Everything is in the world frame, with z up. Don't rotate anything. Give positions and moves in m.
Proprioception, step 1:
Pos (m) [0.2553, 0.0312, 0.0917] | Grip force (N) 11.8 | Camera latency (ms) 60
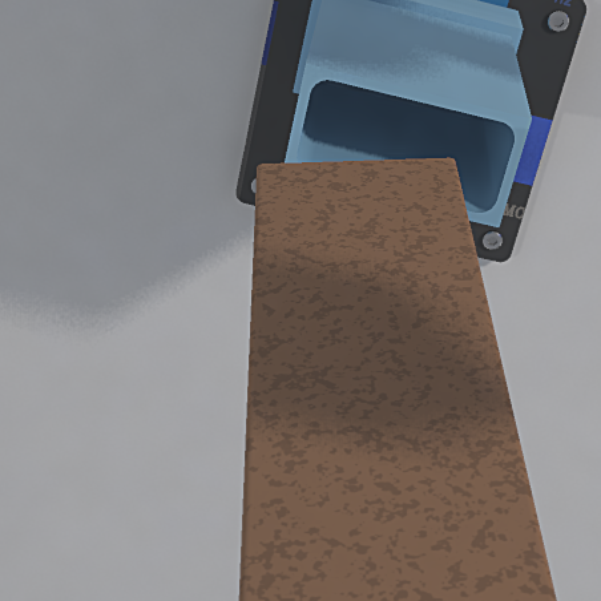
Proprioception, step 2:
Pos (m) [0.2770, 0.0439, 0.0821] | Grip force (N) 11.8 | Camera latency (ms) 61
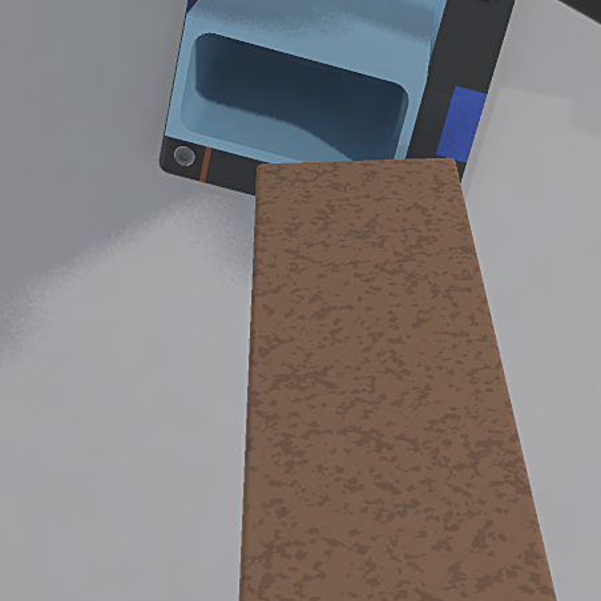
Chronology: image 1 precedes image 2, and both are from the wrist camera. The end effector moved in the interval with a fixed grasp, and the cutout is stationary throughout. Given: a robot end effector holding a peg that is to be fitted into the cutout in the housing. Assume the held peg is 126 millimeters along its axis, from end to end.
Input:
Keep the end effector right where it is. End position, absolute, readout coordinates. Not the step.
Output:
[0.2770, 0.0439, 0.0821]
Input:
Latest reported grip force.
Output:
11.8 N
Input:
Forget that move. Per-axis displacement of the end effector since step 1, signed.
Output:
[0.0217, 0.0127, -0.0096]
